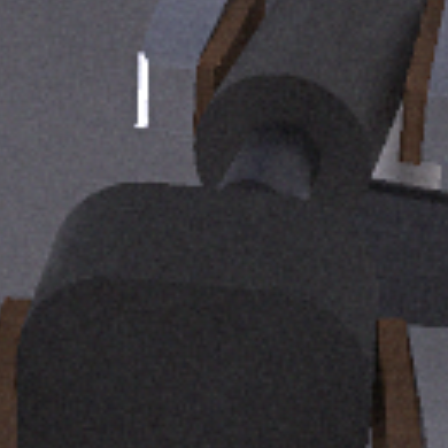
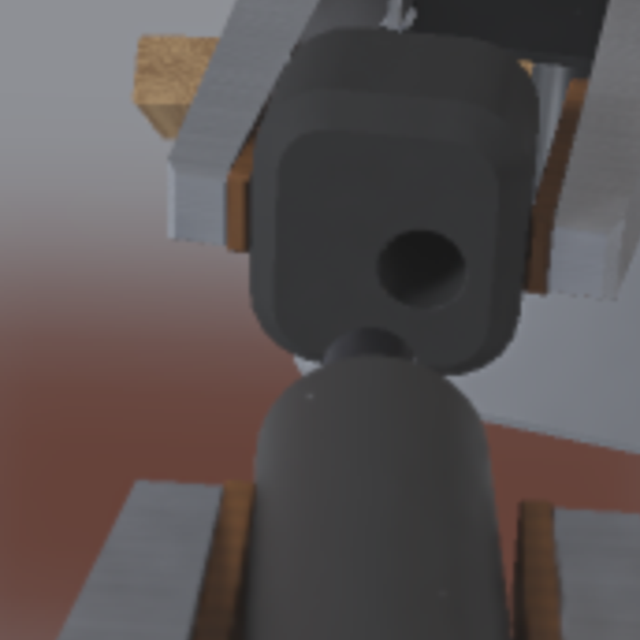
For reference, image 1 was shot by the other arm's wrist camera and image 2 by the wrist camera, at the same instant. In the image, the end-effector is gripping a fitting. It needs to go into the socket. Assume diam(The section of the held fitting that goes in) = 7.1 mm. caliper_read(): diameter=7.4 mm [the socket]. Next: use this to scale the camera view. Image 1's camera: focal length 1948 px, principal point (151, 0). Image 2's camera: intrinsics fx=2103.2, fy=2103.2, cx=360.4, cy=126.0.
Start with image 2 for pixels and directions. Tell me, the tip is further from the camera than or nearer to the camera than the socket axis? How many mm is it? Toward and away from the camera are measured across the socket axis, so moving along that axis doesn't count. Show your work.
Tip at (369, 367), socket at (422, 270)
Gap along the axis ≈ 19.3 mm
Pushed straight in, it lands at (399, 246)
Its miss has a component of 17.8 px nearer to the camera
Scale that way ≈ 10.64 px/mm
Offset = 17.8 / 10.64 = 1.7 mm
Answer: nearer, 1.7 mm

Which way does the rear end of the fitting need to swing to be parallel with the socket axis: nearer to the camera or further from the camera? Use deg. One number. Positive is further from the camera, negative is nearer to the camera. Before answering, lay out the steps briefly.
Tip at (369, 367)
30 mm back along its center line: (376, 611)
If it were straight, that would be at (308, 620)
The difference has a component of 21.3 px nearer to the camera
At about 13.15 px/mm, that's 21.3 / 13.15 = 1.6 mm
Its rear end leans asin(1.6 / 30) = 3° that way, so its tip points further from the camera
Answer: 3

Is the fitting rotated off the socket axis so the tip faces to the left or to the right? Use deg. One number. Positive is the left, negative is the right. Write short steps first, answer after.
Tip at (369, 367)
30 mm back along its center line: (376, 611)
If it were straight, that would be at (308, 620)
The difference has a component of 64.6 px to the right
At about 16.37 px/mm, that's 64.6 / 16.37 = 3.9 mm
Its rear end leans asin(3.9 / 30) = 7° that way, so its tip points to the left
Answer: 7
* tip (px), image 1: (250, 217)
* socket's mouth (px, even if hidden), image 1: (258, 318)
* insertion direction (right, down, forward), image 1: [-0.13, 0.36, -0.92]
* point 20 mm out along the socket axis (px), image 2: (394, 398)
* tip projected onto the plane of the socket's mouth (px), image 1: (229, 339)

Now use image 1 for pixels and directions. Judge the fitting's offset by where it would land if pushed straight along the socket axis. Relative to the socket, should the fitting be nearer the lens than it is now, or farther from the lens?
Nearer

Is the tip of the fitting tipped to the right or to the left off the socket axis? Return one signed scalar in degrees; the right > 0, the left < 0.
-8
